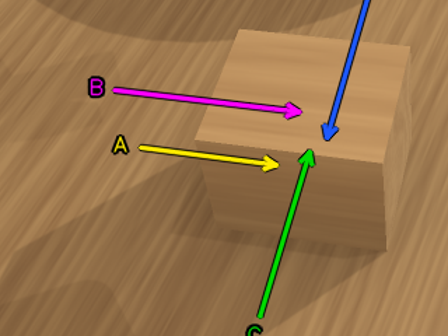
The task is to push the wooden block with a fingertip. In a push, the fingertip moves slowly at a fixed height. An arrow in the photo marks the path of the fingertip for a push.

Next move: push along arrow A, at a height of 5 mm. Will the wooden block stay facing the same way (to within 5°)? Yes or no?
Yes
